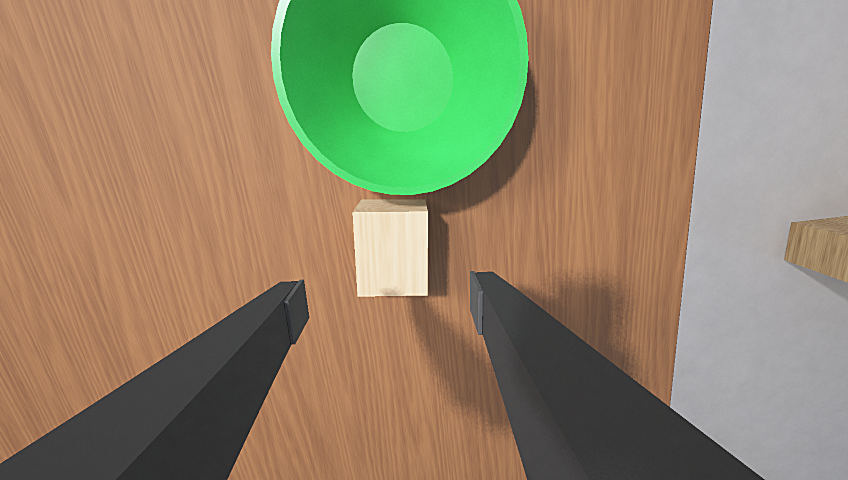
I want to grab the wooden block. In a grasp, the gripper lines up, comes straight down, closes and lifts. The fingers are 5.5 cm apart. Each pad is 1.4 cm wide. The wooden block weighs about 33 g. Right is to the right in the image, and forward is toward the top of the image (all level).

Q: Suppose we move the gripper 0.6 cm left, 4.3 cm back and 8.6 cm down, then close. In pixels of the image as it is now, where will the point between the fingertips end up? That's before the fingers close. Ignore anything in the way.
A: (388, 297)

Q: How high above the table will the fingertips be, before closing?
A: 1.0 cm

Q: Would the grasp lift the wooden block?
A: No
